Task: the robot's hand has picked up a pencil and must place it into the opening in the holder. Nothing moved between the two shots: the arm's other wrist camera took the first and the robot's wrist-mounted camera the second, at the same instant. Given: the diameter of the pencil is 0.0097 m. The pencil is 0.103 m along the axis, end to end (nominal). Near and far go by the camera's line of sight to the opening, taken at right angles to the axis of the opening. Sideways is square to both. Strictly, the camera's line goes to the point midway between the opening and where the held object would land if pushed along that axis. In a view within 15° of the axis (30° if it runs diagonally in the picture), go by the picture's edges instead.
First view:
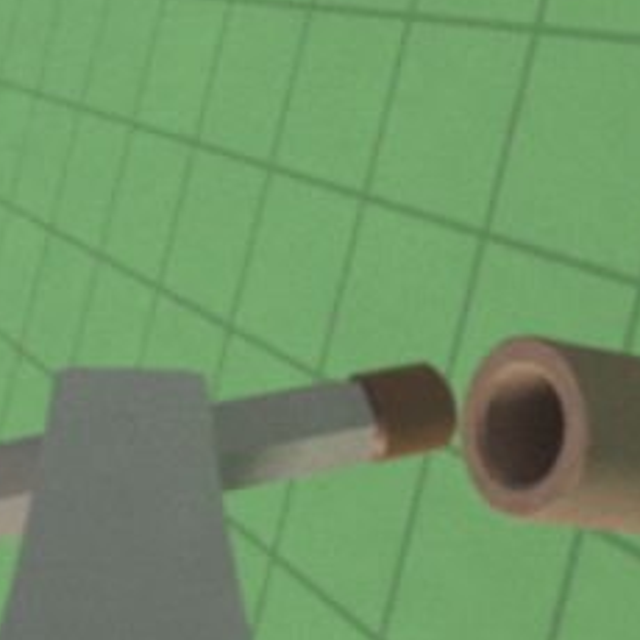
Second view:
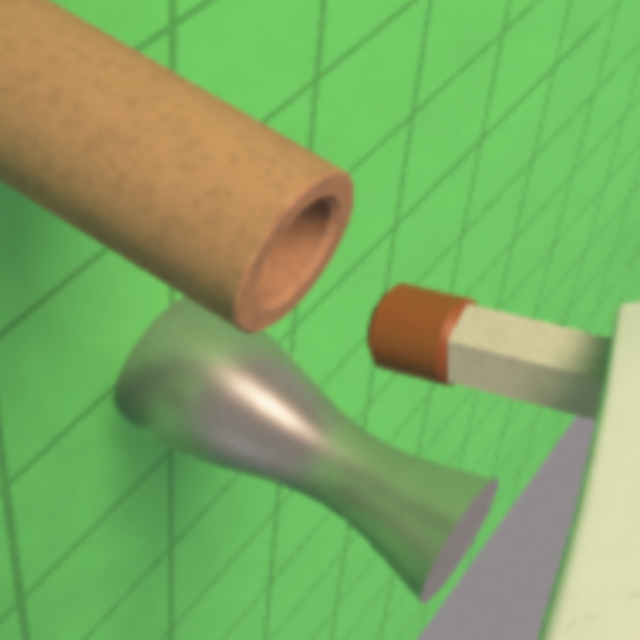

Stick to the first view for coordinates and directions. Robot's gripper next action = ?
Tilt the pencil's rear end 17.3° up in the image and 9.1° towards the camera, pivoting on its leading end. Move the pencil 1.5 mm away from the camera. Then slide it straight in.
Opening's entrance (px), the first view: (518, 425)
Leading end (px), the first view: (438, 403)
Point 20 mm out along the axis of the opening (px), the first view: (379, 403)
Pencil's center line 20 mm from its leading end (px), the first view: (273, 435)
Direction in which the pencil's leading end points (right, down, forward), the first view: [0.94, -0.10, 0.31]
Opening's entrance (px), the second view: (299, 252)
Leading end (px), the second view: (386, 323)
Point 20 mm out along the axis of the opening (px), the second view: (445, 340)
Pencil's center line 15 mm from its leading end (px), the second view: (505, 353)
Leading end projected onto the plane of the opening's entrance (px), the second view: (291, 266)
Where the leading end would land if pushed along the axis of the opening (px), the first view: (528, 418)
